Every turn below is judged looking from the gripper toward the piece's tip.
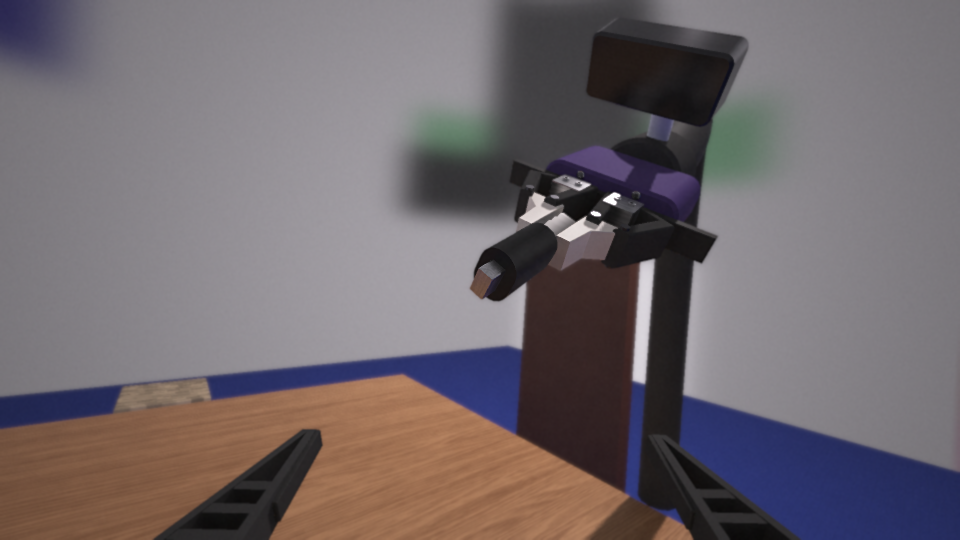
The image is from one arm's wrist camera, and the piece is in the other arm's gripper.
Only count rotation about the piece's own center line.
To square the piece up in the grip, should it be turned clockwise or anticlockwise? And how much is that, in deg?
clockwise, 14°
